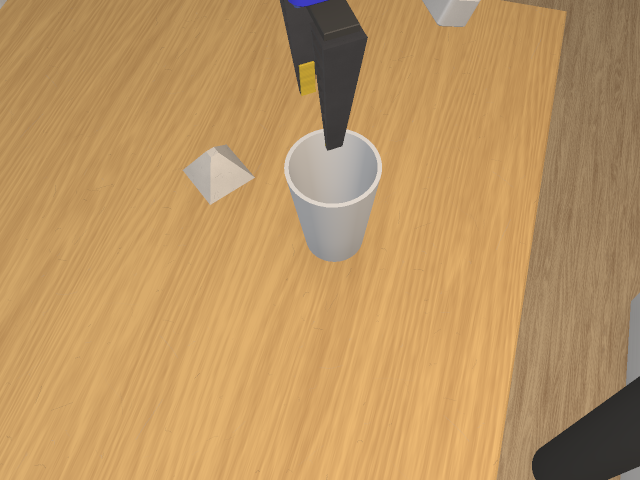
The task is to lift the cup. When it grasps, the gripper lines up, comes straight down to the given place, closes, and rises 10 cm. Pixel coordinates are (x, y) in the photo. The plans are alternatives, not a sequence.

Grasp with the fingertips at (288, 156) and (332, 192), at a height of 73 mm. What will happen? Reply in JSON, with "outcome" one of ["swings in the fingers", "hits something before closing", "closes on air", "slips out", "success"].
{"outcome": "success"}

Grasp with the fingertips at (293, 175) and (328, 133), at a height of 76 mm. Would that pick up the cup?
No.

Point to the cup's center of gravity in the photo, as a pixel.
(333, 205)
